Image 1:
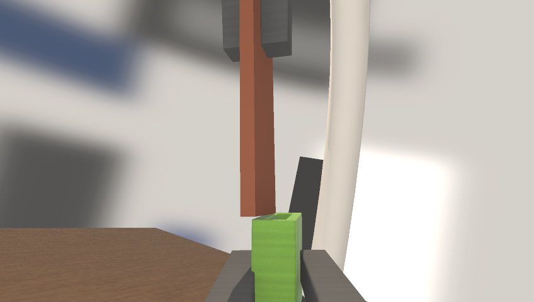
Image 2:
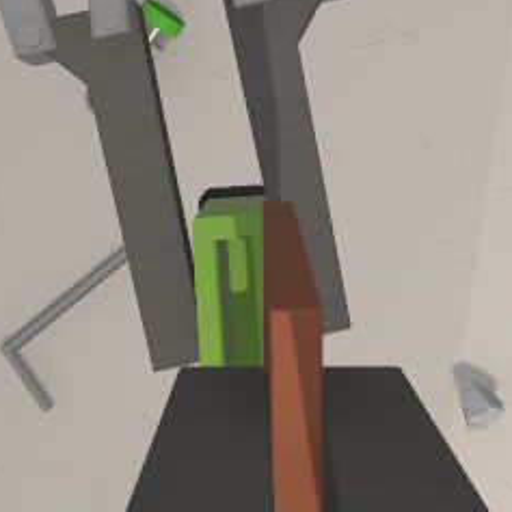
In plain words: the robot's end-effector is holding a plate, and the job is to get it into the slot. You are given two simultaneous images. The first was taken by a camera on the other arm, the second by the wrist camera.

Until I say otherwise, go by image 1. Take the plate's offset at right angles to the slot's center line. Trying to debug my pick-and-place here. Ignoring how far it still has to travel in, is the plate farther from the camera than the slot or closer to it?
Closer
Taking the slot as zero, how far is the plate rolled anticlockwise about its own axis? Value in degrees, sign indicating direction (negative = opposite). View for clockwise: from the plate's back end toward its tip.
-4
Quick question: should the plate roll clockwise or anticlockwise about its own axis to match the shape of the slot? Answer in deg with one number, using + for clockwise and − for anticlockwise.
-4
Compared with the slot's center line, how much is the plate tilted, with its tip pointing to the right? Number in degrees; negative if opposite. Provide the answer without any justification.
1
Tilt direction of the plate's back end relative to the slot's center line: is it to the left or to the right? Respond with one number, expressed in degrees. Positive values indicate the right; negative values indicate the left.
-1
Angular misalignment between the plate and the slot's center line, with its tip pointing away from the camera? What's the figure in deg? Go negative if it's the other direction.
-2
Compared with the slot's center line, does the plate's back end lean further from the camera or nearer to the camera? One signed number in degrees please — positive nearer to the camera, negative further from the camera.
-2
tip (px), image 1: (260, 214)
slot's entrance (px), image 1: (280, 215)
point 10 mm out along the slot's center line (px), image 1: (280, 188)
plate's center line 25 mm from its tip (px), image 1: (259, 146)
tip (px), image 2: (277, 303)
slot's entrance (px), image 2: (241, 345)
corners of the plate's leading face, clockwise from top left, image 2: (262, 201), (291, 201), (293, 406), (263, 406)
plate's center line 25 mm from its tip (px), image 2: (281, 340)
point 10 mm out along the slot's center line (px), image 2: (238, 359)
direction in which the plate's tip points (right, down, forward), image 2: [0.01, 0.06, 1.00]
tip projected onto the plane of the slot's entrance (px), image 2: (277, 302)
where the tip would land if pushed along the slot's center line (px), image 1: (260, 216)
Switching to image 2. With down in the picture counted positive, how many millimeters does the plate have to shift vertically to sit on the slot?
7 mm
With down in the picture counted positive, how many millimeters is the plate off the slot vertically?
-7 mm
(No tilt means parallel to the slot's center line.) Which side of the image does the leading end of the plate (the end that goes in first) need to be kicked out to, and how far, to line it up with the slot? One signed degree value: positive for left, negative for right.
-2°
